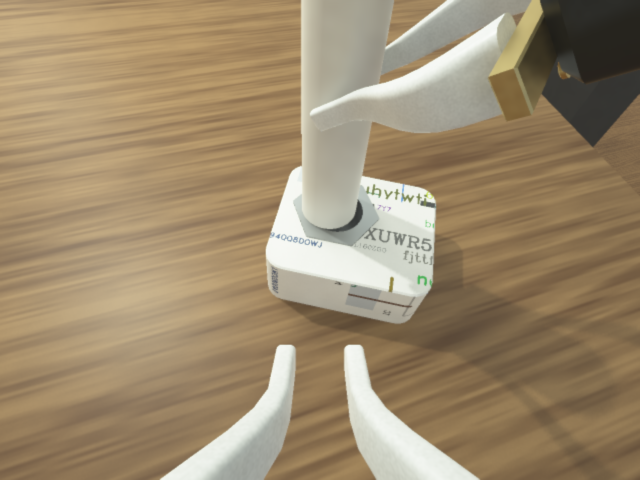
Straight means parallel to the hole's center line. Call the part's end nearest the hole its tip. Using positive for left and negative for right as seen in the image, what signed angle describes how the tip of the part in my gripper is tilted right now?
-2°

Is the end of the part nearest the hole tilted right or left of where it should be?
right

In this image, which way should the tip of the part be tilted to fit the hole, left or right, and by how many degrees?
Left, 2 degrees

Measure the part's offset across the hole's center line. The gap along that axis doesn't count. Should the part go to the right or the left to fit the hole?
It should go to the right.

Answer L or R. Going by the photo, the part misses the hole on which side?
L

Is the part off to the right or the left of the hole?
It's off to the left.
